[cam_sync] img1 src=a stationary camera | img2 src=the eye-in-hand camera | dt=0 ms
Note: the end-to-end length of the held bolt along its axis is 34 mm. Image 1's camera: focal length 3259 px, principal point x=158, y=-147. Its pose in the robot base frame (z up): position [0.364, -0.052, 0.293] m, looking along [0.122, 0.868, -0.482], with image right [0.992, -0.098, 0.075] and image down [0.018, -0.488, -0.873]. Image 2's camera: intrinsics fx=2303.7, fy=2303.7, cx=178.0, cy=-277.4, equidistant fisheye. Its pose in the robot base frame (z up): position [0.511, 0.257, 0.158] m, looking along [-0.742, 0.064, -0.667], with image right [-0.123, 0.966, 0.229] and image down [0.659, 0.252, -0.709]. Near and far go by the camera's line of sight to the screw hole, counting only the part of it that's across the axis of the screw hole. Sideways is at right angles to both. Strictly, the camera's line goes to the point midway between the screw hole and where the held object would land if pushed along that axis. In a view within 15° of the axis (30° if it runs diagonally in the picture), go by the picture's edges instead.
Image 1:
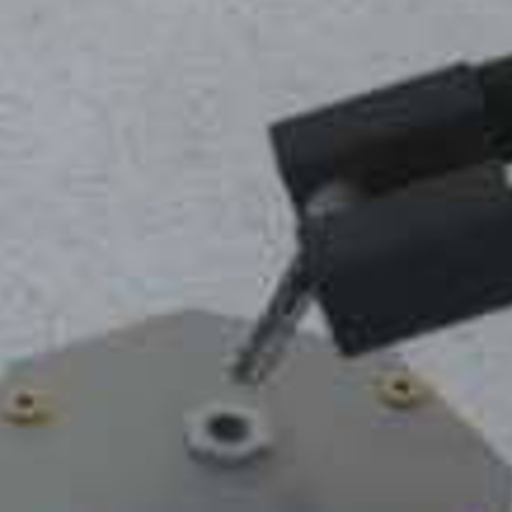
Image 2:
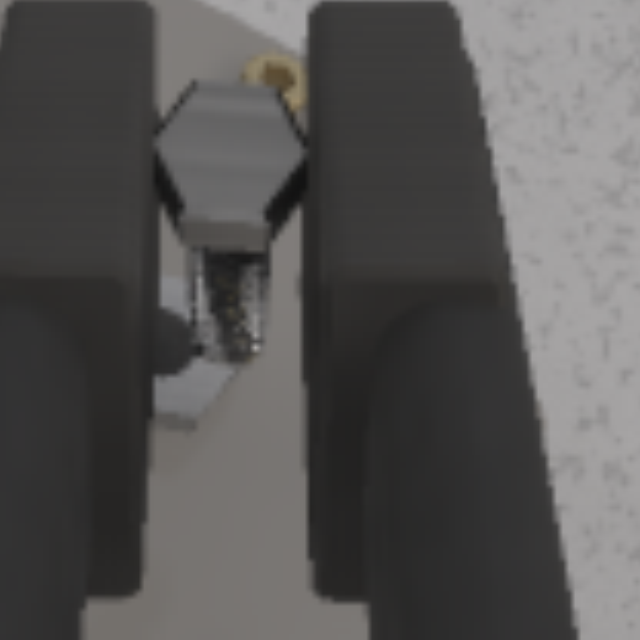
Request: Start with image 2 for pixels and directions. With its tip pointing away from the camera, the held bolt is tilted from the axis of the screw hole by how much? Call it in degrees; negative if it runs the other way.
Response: +19
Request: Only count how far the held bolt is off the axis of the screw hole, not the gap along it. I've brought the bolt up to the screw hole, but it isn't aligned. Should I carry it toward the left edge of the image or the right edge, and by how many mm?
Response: The left edge, 4 mm
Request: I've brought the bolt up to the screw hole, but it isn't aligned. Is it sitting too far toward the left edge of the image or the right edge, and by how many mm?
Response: The right edge, 4 mm
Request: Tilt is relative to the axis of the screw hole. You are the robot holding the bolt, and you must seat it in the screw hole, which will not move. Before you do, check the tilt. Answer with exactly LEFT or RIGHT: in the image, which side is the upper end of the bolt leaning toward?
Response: LEFT
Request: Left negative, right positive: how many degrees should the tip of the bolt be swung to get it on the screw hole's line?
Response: -7°
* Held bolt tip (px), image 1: x=245, y=372
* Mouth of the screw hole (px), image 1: x=227, y=427
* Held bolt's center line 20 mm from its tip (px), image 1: x=307, y=274
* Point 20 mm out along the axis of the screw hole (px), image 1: x=241, y=303
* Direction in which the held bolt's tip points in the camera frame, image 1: [-0.37, 0.71, 0.59]
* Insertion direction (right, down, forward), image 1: [-0.07, 0.87, 0.48]
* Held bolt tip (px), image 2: x=228, y=335
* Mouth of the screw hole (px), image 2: x=156, y=341
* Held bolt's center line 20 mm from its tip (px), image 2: x=229, y=236
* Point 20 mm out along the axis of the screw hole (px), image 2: x=229, y=176
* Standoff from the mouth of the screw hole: 6 mm
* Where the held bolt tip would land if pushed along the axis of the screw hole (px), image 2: x=206, y=380
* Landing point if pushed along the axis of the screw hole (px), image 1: x=241, y=409
